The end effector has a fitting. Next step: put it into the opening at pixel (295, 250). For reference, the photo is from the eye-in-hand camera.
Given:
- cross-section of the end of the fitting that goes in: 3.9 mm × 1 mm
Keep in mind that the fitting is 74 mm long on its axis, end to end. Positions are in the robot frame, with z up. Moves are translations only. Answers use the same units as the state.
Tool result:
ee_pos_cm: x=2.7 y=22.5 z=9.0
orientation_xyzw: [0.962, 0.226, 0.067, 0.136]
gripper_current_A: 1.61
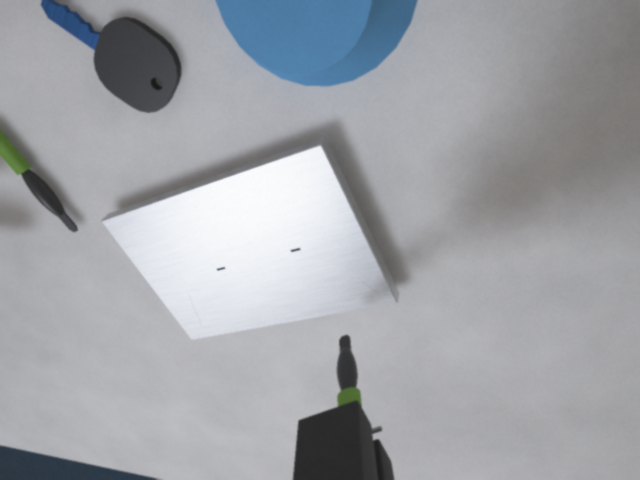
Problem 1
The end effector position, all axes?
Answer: x=2.7 y=22.5 z=9.0

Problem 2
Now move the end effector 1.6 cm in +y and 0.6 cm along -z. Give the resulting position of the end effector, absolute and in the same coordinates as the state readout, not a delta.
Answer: x=2.7 y=24.1 z=8.4

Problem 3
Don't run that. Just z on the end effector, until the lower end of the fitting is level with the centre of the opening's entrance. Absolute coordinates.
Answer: x=2.7 y=22.5 z=7.8
